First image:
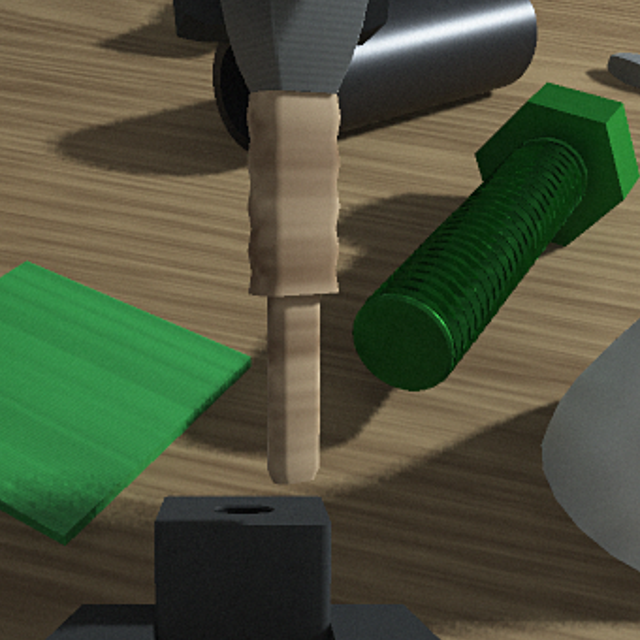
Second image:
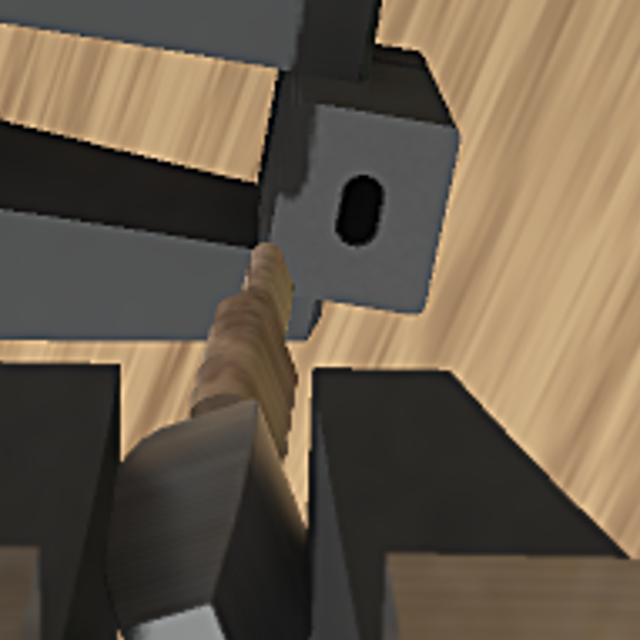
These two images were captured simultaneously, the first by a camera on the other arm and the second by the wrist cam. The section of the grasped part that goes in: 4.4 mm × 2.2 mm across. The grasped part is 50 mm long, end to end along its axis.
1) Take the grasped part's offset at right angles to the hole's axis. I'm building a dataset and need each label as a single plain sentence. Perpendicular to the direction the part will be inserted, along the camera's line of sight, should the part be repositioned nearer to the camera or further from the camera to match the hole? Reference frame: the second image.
It should be repositioned nearer to the camera.
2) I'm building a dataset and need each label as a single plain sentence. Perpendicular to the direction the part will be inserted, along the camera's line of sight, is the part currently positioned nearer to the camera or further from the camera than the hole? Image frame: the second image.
It is positioned further from the camera.
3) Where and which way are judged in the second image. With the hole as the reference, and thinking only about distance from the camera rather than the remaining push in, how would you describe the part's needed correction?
Closer to the camera
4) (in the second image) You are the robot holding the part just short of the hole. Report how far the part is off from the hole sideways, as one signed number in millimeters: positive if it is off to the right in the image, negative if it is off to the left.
-6.6 mm
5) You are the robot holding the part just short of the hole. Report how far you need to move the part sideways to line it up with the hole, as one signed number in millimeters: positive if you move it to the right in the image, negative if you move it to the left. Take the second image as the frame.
+6.6 mm
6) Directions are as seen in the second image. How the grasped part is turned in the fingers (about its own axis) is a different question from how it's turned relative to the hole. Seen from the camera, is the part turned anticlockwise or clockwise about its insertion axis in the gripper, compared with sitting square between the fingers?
Anticlockwise
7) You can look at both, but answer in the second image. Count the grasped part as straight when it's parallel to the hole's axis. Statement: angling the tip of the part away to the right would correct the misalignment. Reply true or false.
false
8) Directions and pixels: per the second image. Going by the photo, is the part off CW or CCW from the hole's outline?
It's off 30° CCW.
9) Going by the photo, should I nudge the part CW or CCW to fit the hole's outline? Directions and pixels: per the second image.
Nudge it 30° CW.
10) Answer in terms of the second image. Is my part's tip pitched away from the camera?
Yes.
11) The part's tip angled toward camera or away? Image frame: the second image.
away
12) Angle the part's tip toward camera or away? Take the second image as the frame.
toward
